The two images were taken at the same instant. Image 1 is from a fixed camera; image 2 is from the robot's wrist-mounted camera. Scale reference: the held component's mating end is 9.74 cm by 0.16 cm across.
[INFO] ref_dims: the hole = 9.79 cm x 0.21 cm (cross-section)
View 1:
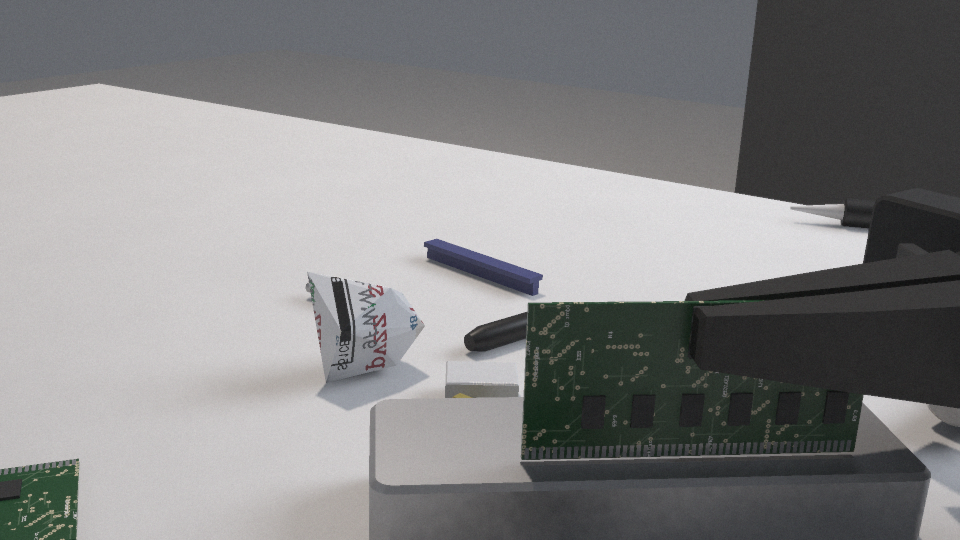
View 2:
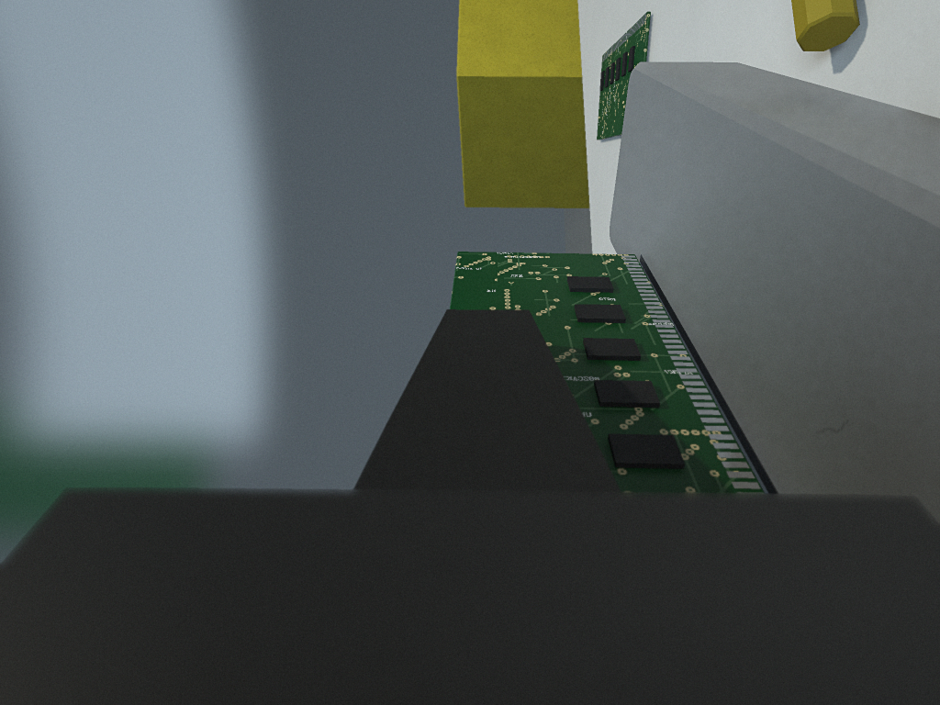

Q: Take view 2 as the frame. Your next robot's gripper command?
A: It's lined up and straight, so guide it straight in.
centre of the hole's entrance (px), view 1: (689, 459)
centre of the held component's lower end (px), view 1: (689, 454)
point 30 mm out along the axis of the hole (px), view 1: (700, 364)
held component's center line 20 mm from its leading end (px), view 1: (696, 391)
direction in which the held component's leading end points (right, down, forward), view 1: [-0.03, 0.94, 0.33]
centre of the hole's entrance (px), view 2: (698, 360)
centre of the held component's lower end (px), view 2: (690, 359)
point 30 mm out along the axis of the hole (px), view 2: (540, 358)
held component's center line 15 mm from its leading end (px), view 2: (611, 358)
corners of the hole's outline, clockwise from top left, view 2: (642, 257), (825, 575), (819, 585), (641, 264)
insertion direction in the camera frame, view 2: [1.00, 0.01, -0.01]
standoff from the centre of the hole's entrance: 1.5 mm
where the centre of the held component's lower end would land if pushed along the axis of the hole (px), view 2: (698, 360)
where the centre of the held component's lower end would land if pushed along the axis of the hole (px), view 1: (689, 459)

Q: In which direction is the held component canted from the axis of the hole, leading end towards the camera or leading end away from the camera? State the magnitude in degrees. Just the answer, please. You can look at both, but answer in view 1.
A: 0°
